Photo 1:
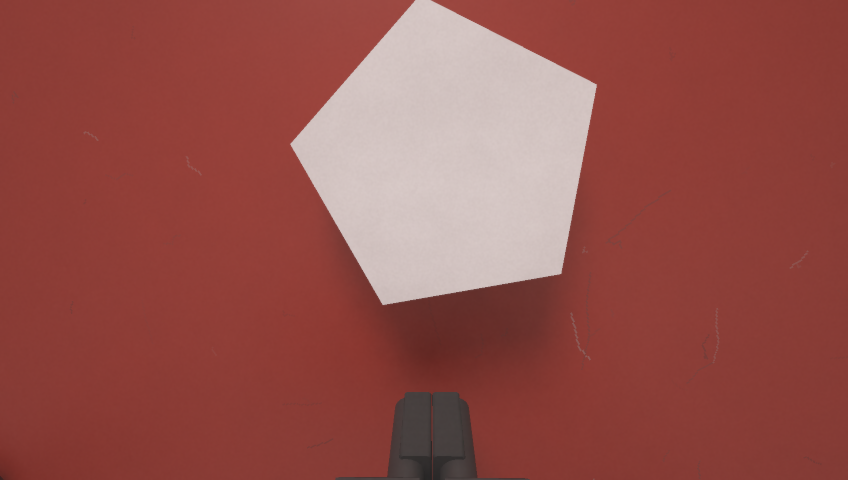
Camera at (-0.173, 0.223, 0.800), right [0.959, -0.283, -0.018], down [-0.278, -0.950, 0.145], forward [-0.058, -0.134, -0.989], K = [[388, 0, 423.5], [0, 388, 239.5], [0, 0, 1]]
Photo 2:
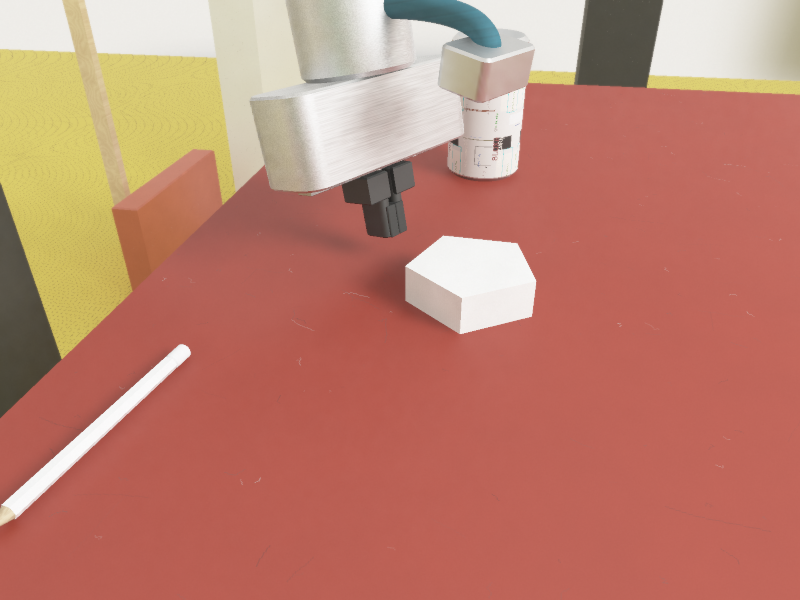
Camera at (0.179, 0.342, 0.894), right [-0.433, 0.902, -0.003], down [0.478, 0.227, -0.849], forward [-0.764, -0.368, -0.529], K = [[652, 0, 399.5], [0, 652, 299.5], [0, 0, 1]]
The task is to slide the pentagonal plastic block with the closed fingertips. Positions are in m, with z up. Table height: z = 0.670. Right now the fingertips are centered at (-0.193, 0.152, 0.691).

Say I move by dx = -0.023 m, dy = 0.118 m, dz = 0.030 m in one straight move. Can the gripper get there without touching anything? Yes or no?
Yes
